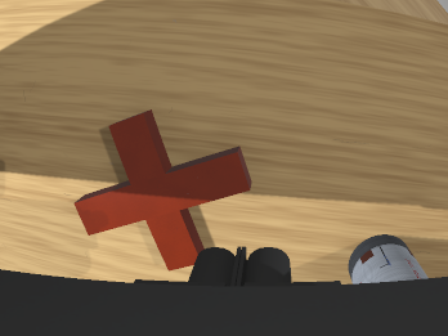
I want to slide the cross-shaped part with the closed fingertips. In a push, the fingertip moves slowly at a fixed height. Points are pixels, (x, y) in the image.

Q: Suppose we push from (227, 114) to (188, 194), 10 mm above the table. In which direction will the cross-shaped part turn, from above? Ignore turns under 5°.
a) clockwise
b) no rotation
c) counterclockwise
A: a
